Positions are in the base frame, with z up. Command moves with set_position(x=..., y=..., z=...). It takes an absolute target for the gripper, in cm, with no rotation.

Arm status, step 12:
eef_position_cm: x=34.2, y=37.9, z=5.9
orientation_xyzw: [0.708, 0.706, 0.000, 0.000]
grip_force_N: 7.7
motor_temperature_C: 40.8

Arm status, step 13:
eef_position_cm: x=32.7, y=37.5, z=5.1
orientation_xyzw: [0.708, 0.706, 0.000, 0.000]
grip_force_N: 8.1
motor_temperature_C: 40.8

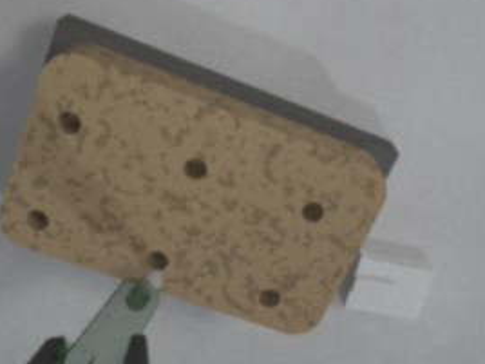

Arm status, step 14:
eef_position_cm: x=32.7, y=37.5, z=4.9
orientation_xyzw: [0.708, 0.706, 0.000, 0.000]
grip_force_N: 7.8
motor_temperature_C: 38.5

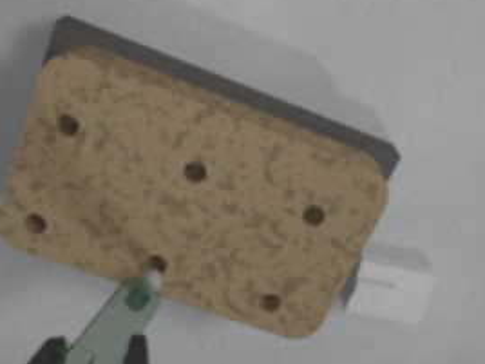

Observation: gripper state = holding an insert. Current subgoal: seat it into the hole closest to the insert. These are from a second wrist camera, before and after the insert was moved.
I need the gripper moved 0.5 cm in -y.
set_position(x=32.7, y=37.0, z=4.9)
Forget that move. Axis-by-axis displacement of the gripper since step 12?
x=-1.5, y=-0.4, z=-1.0
